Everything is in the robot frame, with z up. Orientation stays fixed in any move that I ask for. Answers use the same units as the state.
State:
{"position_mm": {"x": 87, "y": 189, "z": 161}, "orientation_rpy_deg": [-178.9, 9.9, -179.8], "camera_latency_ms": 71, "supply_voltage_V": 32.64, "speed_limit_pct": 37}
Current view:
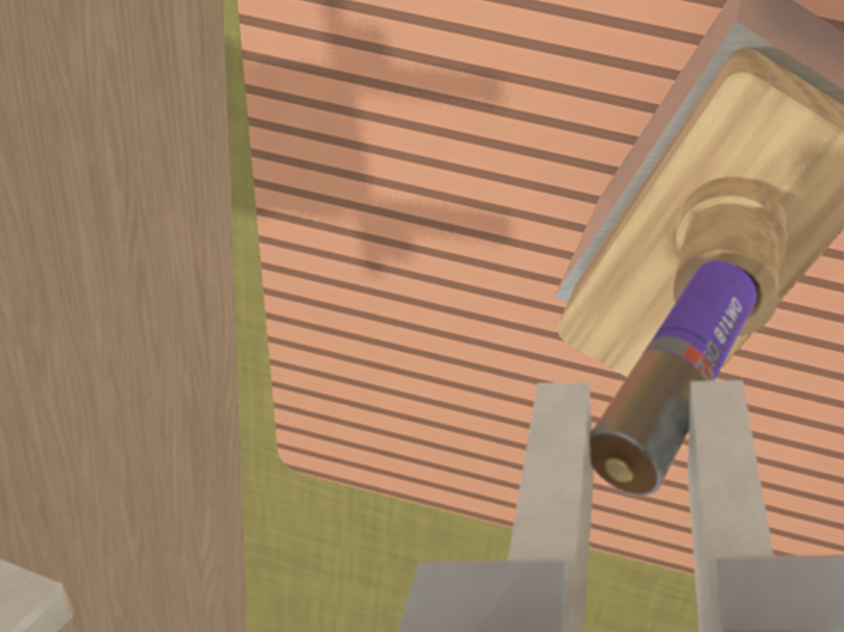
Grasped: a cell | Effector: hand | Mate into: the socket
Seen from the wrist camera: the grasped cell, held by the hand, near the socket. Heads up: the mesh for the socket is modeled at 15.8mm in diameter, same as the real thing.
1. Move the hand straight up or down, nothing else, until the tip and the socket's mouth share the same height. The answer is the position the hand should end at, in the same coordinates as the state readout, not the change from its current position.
{"x": 87, "y": 189, "z": 158}
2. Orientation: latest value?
[-178.9, 9.9, -179.8]
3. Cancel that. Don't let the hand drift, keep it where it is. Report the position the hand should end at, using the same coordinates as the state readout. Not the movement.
{"x": 87, "y": 189, "z": 161}
